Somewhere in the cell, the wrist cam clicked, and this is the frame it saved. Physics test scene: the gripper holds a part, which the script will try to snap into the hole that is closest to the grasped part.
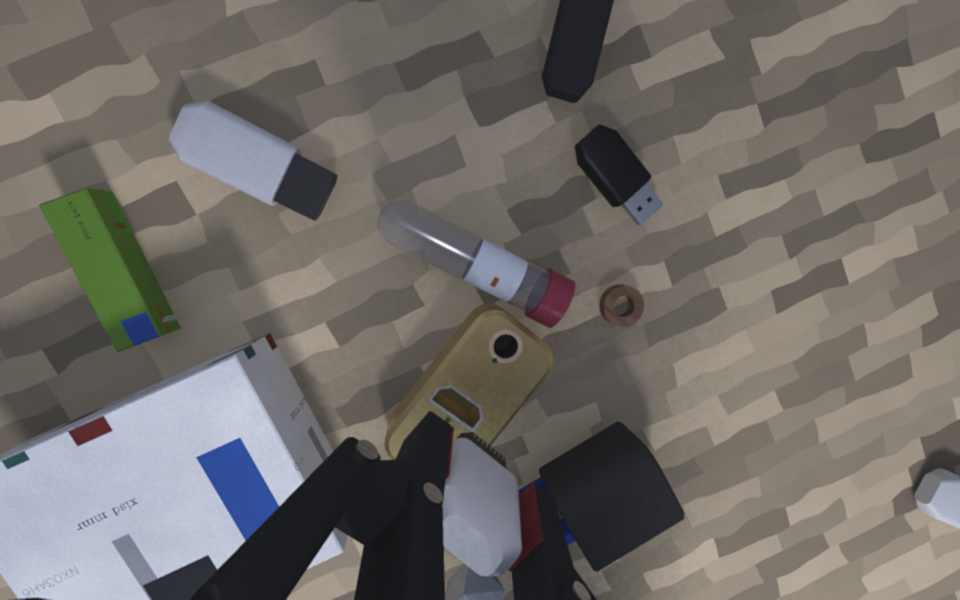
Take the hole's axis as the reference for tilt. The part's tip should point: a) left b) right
a

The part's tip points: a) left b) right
b

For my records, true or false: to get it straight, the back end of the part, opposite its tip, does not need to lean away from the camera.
False

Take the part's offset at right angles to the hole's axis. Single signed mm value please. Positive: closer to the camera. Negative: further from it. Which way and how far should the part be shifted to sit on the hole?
7

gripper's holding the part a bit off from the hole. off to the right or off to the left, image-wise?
to the right

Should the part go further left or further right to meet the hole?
left

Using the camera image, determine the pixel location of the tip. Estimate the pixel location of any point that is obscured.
(482, 453)

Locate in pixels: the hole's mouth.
(458, 406)

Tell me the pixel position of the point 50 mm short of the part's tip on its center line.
(470, 534)

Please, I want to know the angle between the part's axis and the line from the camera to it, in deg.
19.6°

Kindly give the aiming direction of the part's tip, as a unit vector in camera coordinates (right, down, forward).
[0.05, -0.02, 1.00]

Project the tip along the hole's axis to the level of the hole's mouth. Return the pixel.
(473, 419)

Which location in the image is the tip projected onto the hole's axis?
(465, 437)

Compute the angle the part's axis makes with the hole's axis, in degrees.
11.8°
